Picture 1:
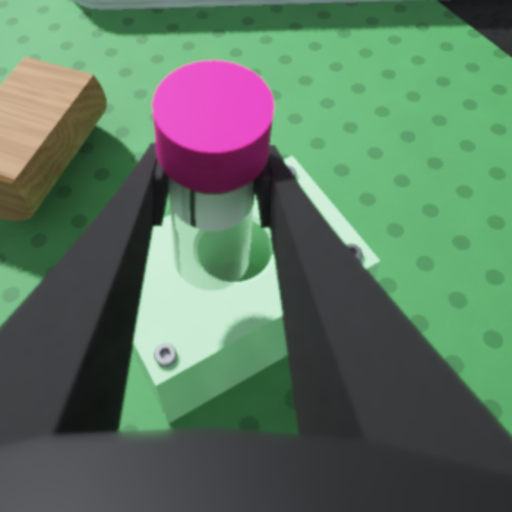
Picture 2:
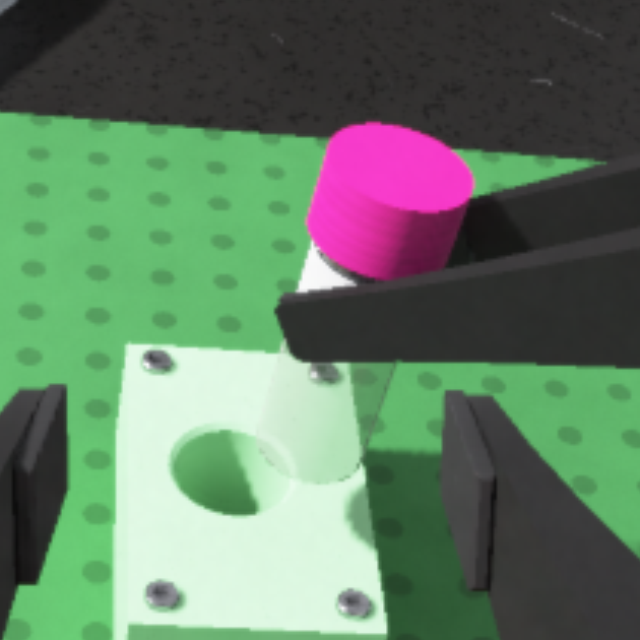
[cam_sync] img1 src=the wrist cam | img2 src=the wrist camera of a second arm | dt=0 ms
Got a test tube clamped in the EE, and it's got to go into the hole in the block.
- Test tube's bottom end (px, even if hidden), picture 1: [211, 257]
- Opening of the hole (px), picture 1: [234, 246]
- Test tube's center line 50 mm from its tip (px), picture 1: [212, 132]
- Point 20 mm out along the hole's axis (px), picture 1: [231, 205]
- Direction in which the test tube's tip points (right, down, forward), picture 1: [-0.01, 0.63, 0.78]
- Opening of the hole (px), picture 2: [233, 467]
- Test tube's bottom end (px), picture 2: [308, 448]
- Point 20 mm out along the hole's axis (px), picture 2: [248, 389]
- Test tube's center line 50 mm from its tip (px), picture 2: [385, 212]
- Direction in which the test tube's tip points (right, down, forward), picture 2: [-0.22, 0.75, 0.63]
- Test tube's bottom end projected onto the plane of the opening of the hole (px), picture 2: [291, 518]
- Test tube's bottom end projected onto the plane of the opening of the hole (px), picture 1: [215, 292]
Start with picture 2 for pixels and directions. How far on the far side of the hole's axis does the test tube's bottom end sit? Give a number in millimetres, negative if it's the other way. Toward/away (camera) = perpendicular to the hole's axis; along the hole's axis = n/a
-9.2
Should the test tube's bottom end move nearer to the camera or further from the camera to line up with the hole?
Further
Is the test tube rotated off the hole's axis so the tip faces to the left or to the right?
Left
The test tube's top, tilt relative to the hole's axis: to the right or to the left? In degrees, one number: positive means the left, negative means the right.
-4
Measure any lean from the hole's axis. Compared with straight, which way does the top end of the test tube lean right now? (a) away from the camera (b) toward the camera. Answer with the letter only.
a
